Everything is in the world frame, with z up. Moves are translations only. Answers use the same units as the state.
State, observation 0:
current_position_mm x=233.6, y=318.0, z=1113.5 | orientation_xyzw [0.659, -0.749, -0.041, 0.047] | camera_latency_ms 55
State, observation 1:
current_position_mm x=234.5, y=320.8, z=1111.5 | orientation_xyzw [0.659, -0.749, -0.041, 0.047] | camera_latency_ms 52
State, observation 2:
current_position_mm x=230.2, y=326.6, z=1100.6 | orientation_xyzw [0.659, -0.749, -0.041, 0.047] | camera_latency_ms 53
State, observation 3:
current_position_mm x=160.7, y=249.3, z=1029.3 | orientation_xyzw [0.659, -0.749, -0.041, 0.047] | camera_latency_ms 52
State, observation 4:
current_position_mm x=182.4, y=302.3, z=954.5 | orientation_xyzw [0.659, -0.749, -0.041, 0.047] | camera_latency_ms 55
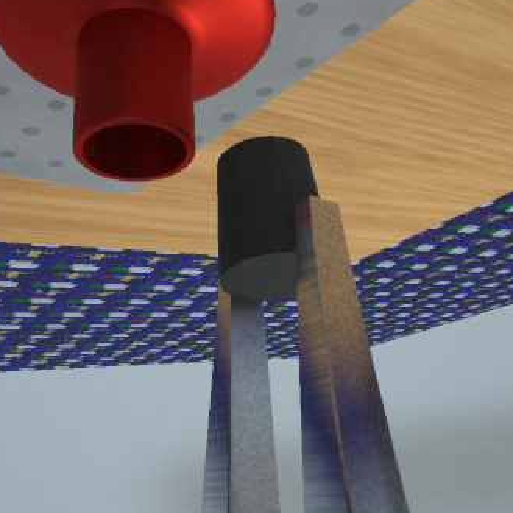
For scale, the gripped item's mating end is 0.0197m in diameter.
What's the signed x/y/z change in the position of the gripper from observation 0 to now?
x=-51.2, y=-15.7, z=-159.0
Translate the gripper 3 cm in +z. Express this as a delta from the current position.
x=0.0, y=0.0, z=30.0
